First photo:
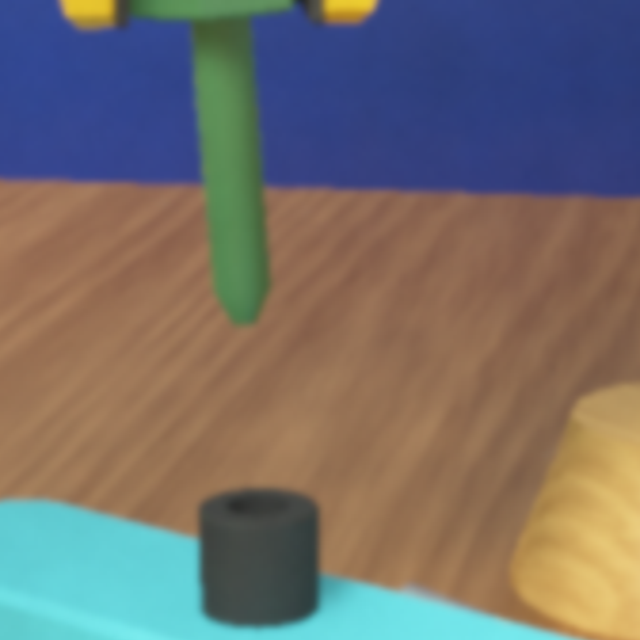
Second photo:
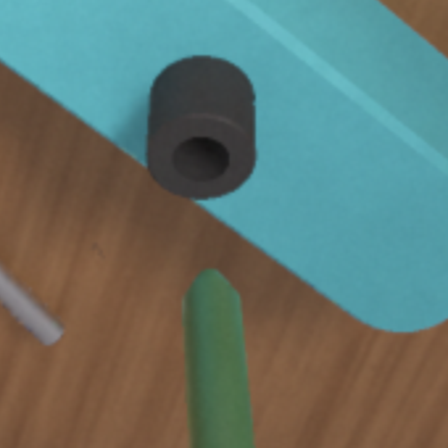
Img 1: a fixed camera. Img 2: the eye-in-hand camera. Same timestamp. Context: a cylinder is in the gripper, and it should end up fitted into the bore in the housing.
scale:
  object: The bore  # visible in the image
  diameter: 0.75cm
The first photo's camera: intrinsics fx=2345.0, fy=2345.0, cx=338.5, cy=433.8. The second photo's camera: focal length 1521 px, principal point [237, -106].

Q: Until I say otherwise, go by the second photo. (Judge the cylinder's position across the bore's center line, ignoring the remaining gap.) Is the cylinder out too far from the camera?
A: No

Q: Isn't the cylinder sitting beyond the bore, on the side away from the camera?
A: No

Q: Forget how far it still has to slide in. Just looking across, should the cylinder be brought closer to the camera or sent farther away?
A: farther away

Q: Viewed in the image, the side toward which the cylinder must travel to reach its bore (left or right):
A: Left

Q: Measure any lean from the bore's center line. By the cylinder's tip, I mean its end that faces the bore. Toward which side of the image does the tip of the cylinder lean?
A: Left

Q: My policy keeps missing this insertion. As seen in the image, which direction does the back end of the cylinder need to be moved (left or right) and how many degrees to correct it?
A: Left, 4 degrees

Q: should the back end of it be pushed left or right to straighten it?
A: left
